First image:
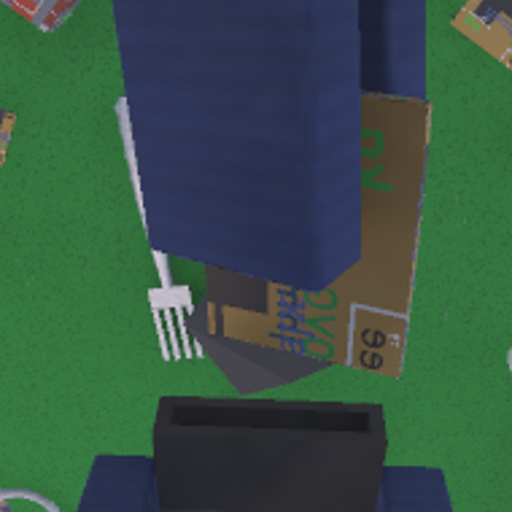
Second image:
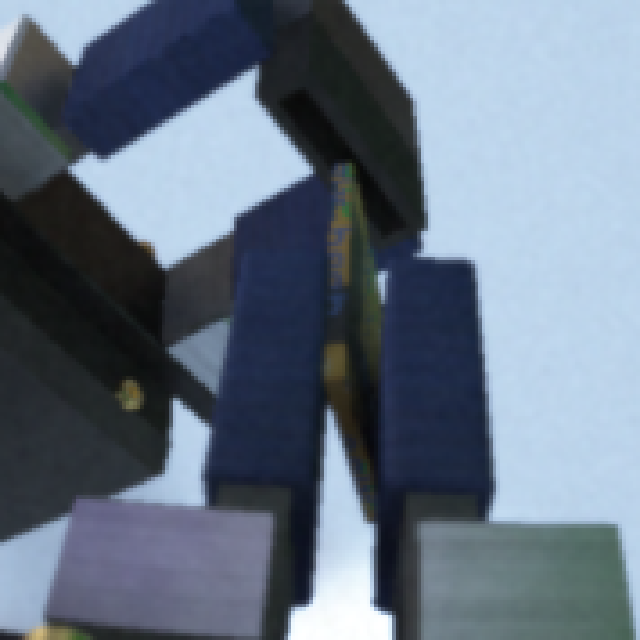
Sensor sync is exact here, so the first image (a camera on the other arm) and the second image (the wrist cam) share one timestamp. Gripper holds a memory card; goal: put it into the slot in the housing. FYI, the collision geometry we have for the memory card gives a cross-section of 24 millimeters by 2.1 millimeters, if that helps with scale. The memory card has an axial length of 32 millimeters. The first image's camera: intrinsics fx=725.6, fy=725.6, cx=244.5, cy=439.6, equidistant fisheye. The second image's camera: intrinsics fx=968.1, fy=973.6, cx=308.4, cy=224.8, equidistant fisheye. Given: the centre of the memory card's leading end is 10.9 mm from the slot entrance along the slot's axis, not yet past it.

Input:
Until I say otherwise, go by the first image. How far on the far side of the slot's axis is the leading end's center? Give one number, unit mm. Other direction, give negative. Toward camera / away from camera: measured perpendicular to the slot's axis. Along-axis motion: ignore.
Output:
-0.1

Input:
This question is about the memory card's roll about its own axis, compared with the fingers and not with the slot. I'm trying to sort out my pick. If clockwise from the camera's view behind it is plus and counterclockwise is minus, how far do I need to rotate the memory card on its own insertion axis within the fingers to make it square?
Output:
12°

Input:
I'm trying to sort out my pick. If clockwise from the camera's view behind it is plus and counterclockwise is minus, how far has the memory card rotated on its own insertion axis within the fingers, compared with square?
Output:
-12°

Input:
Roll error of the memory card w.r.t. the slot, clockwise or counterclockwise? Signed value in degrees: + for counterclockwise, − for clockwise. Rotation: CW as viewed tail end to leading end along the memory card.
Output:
-21

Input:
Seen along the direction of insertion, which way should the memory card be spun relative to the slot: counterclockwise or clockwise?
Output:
It should be spun counterclockwise.

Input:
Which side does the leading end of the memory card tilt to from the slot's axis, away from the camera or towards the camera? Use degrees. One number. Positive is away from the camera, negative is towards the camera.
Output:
1

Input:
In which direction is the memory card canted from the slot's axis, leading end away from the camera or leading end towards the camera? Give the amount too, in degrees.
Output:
Away, 1°

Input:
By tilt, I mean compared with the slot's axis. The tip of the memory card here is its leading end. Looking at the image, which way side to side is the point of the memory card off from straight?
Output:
Right

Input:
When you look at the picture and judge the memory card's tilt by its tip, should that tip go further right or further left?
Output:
The tip should go further left.
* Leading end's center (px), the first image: [303, 350]
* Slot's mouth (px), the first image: [270, 418]
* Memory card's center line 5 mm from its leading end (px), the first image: [304, 315]
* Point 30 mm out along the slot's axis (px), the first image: [278, 200]
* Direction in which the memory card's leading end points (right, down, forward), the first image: [0.03, 0.74, 0.68]
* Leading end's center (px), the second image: [361, 242]
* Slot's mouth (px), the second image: [346, 166]
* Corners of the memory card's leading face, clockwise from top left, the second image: [333, 164], [352, 161], [385, 311], [368, 313]
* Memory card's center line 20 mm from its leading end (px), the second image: [358, 367]
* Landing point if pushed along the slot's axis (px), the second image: [359, 186]
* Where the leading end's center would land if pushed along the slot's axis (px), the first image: [298, 420]

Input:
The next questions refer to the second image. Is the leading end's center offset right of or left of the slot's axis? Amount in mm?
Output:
Right, 1.7 mm

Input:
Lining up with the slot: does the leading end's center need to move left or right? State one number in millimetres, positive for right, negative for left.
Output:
-1.7
